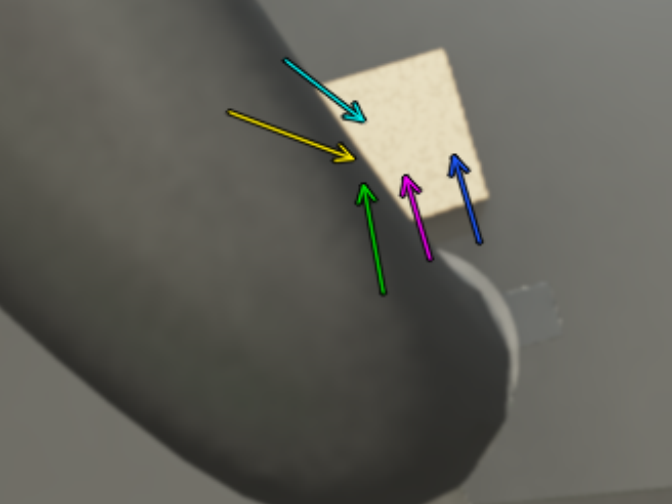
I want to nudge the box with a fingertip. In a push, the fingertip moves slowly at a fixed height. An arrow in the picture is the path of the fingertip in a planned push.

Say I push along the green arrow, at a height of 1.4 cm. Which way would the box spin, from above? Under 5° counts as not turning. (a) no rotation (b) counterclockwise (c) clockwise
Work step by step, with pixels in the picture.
The push goes from (383, 292) to (363, 185).
In the picture, it goes mostly up.
The center of mass is at (395, 145).
The push's line passes left of the center of mass.
Pushing up, left of the center of mass, turns it clockwise.
Answer: c
